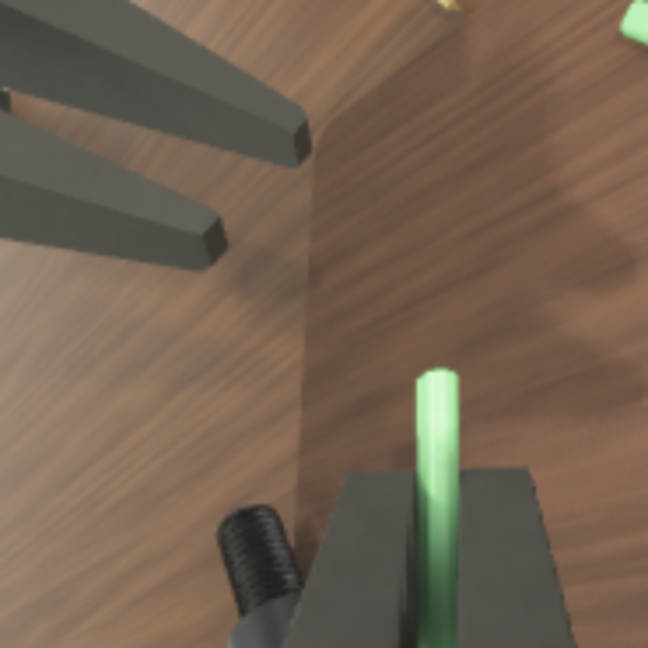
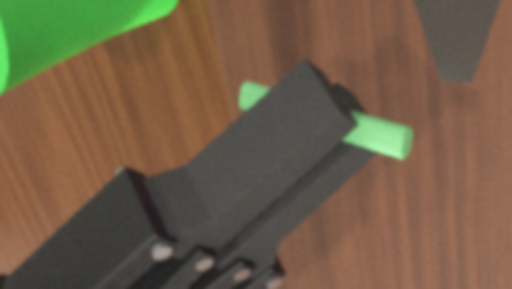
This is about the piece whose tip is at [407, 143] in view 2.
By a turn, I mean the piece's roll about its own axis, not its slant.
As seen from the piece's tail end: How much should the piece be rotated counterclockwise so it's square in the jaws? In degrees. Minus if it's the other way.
18
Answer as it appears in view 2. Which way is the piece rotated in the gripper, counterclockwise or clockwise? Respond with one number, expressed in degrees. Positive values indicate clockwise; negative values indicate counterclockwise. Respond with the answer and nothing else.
-18
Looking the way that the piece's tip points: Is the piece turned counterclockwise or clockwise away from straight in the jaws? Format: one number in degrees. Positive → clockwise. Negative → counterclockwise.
18
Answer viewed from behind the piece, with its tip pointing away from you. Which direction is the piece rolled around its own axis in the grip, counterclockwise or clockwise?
Clockwise
